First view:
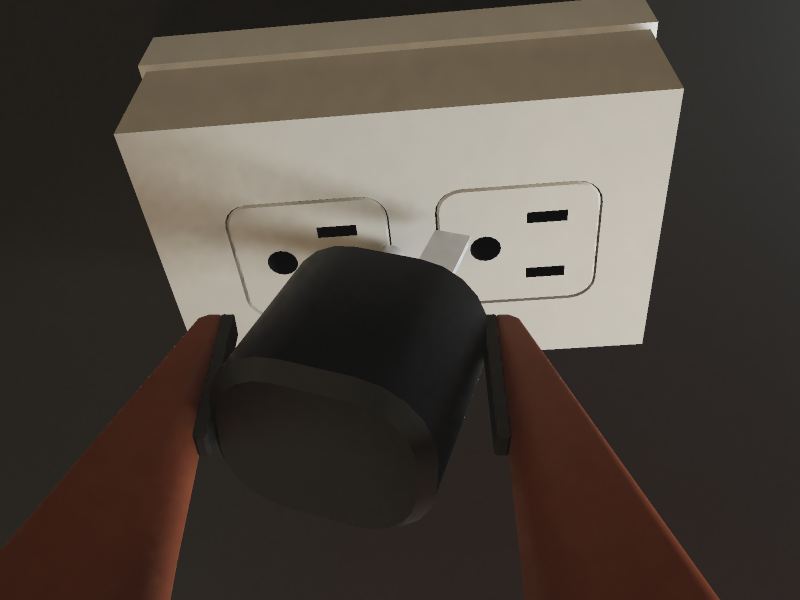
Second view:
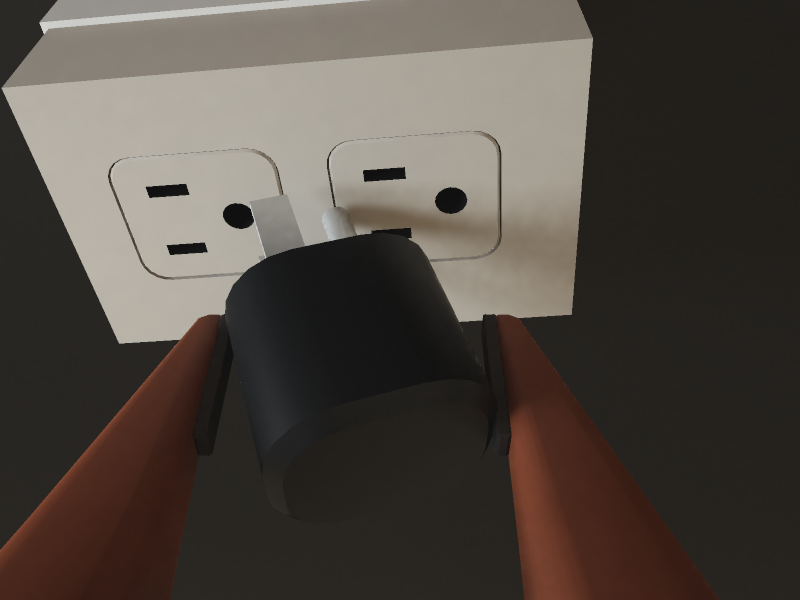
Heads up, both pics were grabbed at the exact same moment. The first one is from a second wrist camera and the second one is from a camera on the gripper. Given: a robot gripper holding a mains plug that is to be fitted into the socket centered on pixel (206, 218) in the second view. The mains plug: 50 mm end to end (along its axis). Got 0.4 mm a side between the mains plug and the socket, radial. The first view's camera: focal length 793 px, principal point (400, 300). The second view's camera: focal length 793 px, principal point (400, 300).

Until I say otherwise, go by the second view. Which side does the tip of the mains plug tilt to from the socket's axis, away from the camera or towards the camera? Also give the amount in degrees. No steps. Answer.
0°

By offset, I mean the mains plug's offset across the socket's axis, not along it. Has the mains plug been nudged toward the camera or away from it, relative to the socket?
Toward it

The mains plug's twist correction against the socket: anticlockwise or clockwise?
The twist correction is anticlockwise.

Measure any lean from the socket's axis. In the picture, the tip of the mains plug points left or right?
left

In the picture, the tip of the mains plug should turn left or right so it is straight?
right

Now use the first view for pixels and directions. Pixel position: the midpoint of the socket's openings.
(517, 246)

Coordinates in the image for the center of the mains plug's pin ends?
(423, 260)

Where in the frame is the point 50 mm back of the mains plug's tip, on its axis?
(315, 456)

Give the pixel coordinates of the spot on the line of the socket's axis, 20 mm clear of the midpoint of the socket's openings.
(531, 322)

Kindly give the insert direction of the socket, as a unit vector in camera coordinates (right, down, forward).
[0.00, -0.67, 0.74]

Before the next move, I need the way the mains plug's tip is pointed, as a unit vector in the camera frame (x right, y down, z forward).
[0.31, -0.55, 0.77]

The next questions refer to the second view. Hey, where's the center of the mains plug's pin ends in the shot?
(301, 222)

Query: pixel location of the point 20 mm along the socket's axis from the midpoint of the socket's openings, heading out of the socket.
(183, 293)

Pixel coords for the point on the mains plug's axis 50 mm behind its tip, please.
(387, 464)

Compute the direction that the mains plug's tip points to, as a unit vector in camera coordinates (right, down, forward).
[-0.31, -0.71, 0.63]

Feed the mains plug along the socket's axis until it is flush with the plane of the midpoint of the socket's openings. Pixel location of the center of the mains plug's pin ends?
(302, 213)

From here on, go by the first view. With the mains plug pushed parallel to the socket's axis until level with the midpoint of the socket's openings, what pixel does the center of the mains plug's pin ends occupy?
(423, 251)

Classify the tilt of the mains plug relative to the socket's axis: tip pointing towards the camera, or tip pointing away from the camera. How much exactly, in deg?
away, 9°

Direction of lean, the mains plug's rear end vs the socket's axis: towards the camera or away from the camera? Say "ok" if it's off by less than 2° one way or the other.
towards

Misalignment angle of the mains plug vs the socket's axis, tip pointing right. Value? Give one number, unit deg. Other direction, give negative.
17

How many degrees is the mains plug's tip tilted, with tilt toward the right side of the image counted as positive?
17°
